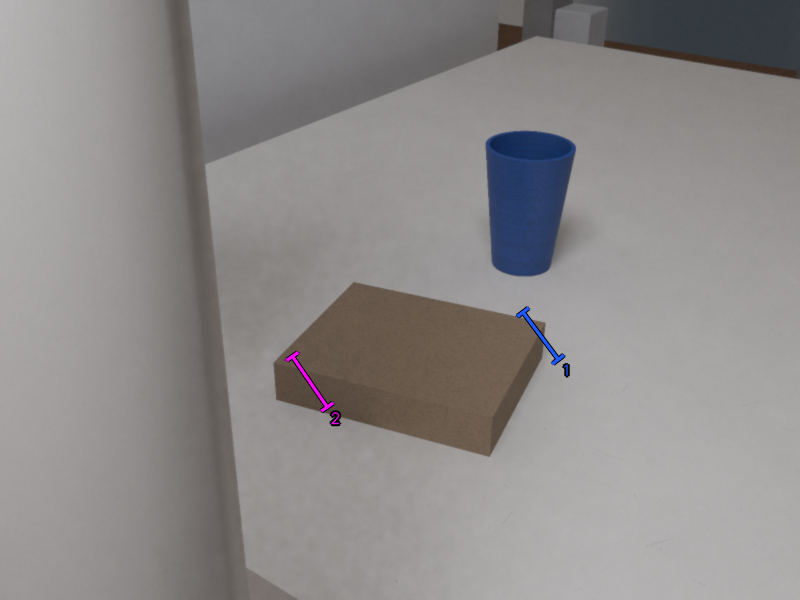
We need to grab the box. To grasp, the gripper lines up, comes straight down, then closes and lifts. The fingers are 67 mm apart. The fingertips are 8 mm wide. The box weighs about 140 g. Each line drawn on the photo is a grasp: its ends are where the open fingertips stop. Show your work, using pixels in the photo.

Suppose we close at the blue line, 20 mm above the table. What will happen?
Open fingertips: (522, 312) and (558, 359)
Way in: clear.
The fingers overlap it by 11 mm from their tips.
They meet a corner or a slope.
That's too steep for friction to hold.
Answer: It slips out as the fingers close.
